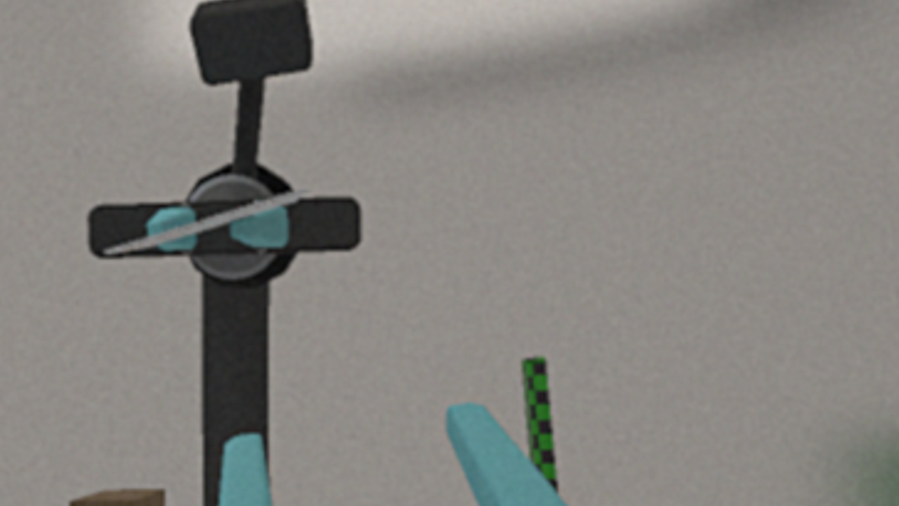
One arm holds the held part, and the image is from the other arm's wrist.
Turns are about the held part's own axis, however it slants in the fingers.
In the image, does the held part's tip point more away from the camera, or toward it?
Toward
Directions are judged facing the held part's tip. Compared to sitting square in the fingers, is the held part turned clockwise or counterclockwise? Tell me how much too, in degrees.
15 degrees counterclockwise
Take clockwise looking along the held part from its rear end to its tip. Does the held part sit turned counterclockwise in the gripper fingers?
No
